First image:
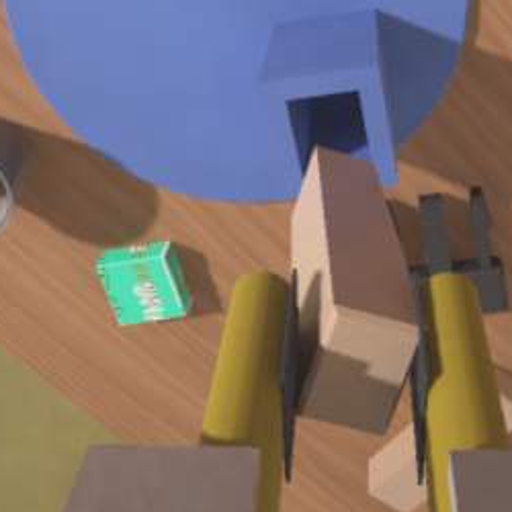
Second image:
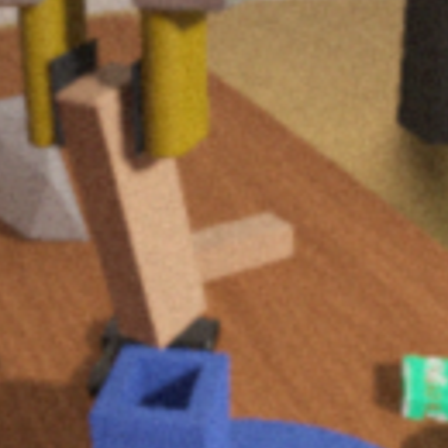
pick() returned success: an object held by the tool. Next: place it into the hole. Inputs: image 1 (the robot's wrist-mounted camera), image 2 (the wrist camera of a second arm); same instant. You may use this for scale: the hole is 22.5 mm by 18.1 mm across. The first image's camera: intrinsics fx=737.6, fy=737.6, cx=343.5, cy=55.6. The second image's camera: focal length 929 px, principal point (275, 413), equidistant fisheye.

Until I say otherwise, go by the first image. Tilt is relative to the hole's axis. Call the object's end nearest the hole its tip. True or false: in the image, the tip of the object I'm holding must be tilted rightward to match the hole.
True
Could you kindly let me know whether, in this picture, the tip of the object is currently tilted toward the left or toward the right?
The tip is tilted toward the left.
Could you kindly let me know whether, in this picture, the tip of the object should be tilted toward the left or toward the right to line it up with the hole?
The tip should be tilted toward the right.
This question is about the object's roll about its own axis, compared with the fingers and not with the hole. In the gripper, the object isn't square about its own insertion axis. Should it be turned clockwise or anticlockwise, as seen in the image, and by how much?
anticlockwise, 18°
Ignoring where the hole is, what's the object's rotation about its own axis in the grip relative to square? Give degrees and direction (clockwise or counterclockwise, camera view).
18° clockwise
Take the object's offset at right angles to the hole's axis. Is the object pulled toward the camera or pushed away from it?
pushed
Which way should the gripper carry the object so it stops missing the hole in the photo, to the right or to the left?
It should carry it to the left.
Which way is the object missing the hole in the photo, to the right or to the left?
It's missing it to the right.
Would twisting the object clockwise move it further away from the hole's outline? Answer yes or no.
Yes
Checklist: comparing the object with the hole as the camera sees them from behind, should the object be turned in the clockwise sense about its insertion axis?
No
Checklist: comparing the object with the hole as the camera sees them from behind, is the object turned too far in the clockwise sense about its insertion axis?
Yes
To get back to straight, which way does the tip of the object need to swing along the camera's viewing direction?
Toward the camera
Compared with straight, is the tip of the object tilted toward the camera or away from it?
The tip is tilted 11° away from the camera.
